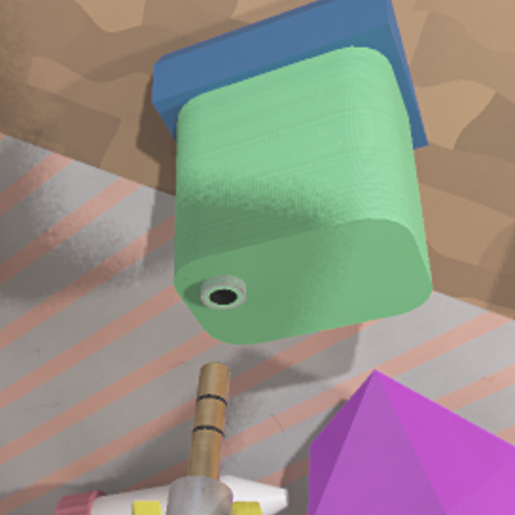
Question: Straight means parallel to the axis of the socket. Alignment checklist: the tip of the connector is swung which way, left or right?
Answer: right
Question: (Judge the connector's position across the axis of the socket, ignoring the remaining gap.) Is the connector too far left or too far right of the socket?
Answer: left
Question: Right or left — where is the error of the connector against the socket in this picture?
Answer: Left
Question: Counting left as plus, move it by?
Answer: -1.8 mm
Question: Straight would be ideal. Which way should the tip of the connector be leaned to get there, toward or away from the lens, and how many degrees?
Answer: Toward the lens, 5.9°
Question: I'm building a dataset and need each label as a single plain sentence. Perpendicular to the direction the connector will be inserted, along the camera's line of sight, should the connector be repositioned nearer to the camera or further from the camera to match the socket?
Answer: It should be repositioned further from the camera.
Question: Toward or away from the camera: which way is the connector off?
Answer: Toward the camera
